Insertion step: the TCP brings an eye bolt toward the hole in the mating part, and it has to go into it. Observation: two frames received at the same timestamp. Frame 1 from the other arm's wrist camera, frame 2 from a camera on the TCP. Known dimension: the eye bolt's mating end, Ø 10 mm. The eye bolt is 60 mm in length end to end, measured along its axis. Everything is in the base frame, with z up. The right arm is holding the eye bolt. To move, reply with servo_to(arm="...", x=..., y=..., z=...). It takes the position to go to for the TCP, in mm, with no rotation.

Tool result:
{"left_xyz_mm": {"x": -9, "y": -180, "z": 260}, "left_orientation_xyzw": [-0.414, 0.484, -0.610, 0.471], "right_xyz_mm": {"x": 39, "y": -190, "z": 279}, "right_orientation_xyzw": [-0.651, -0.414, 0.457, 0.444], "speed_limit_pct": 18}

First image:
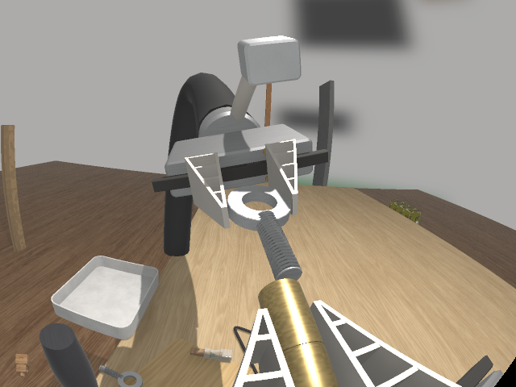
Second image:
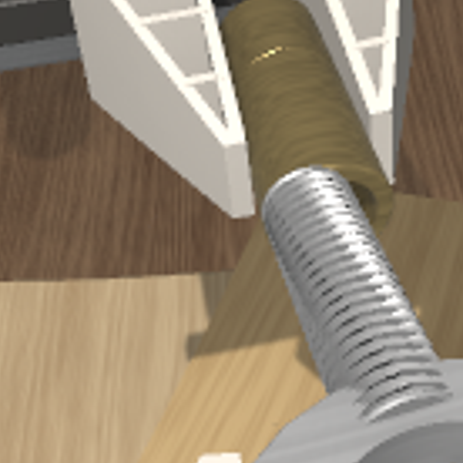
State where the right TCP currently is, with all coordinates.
{"x": 39, "y": -190, "z": 279}
